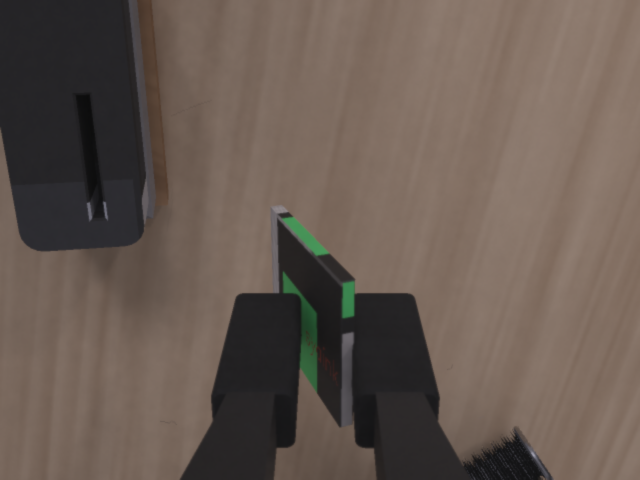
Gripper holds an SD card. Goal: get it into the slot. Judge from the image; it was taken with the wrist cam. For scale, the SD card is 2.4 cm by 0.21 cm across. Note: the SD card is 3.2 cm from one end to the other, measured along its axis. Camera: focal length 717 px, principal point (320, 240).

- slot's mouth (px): (90, 159)
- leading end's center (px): (277, 268)
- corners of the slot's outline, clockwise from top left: (75, 95), (89, 95), (105, 218), (91, 219)
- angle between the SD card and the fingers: 22°
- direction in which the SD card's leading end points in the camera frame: [-0.36, -0.36, 0.86]

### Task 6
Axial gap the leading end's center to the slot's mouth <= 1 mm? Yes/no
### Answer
no
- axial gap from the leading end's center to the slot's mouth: 21.5 mm
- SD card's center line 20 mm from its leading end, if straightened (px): (291, 322)
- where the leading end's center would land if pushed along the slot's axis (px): (266, 225)

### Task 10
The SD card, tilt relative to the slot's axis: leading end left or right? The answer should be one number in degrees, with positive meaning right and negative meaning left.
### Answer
-12

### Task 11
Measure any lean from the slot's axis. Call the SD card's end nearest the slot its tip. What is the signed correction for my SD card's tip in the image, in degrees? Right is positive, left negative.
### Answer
12°

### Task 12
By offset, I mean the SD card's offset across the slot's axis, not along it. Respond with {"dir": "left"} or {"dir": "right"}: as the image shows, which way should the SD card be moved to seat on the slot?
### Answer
{"dir": "left"}

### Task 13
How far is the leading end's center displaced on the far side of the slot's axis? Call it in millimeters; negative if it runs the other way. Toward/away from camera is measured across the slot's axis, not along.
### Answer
12.0

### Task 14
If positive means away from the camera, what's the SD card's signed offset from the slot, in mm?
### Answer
+12.0 mm
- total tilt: 12°
